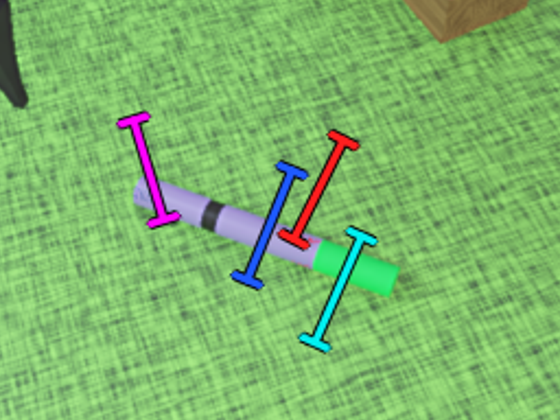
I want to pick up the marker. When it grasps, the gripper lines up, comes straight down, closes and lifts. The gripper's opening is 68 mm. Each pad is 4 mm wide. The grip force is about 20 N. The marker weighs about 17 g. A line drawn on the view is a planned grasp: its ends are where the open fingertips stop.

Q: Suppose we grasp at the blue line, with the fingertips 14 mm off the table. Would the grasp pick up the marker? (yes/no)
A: no
